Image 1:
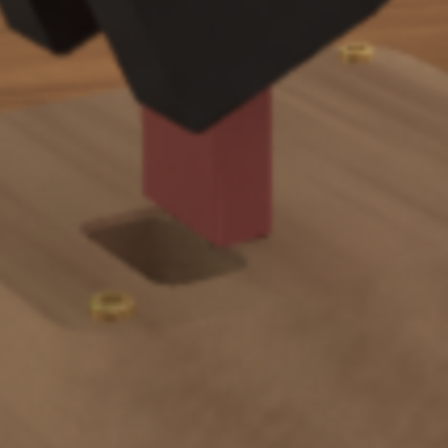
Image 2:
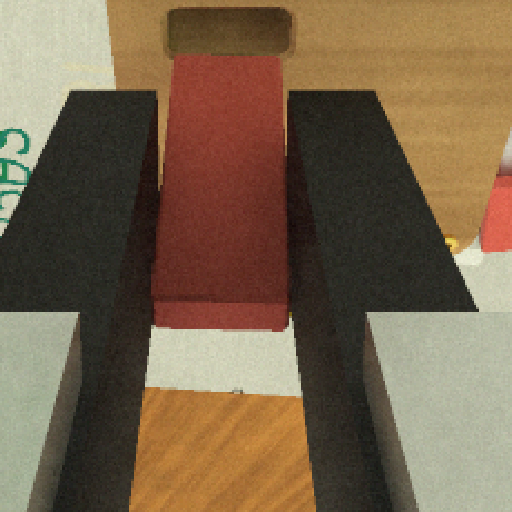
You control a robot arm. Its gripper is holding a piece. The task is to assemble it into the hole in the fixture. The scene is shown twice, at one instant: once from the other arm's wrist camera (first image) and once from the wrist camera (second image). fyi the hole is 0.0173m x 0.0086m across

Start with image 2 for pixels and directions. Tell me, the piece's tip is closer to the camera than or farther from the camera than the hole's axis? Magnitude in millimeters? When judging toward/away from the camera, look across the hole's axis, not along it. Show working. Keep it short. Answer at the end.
Image 2: tip at (227, 69), hole at (229, 35)
Image 1: tip at (206, 217), hole at (162, 245)
Let g be the gap along the axis, d the offset away from image 2's camera, and s the offset to the right in image 2
s ≈ -0.3 mm
In image 2 it looks 4.8 mm out along the axis: 0.65 g + 0.76 d = 4.8
In image 1 it looks 2.5 mm out along the axis: 0.92 g + 0.18 d + 0.33 s = 2.5
Solving: g = 1.9 mm, d = 4.7 mm
Answer: farther, 4.7 mm
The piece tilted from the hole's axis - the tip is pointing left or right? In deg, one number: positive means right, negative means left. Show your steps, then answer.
Tip at (227, 69)
30 mm back along its center line: (222, 246)
If it were straight, that would be at (228, 246)
The difference has a component of 6.4 px left
At about 8.71 px/mm, that's 6.4 / 8.71 = 0.7 mm
Its rear end leans asin(0.7 / 30) = 1° that way, so its tip points right
Answer: 1
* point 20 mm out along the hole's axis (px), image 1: (155, 43)
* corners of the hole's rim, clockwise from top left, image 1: (80, 225), (157, 208), (247, 265), (166, 285)
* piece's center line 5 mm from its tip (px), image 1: (205, 168)
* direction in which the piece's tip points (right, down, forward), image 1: [0.01, 0.94, 0.35]
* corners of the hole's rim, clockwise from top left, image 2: (165, 11), (292, 11), (289, 58), (168, 58)
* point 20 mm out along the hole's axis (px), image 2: (229, 141)
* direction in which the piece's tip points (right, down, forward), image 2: [0.02, -0.65, 0.76]
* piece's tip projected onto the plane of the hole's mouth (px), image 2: (227, 60)
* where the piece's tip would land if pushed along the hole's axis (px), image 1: (206, 235)
